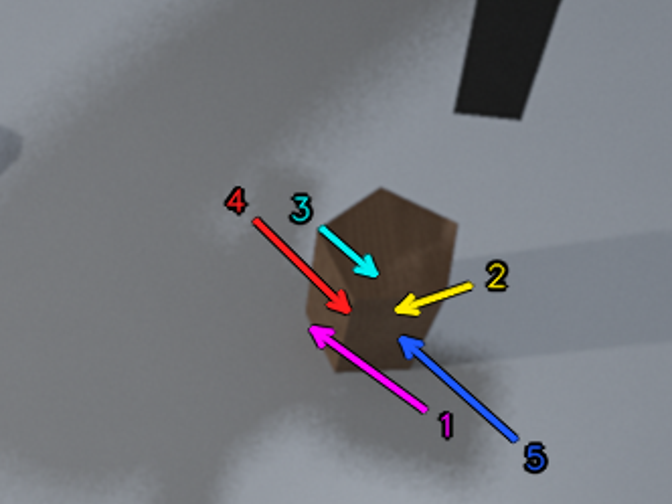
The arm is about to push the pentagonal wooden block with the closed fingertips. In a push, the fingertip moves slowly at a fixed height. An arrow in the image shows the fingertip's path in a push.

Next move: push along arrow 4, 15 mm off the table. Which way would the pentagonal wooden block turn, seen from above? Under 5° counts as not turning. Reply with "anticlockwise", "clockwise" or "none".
anticlockwise
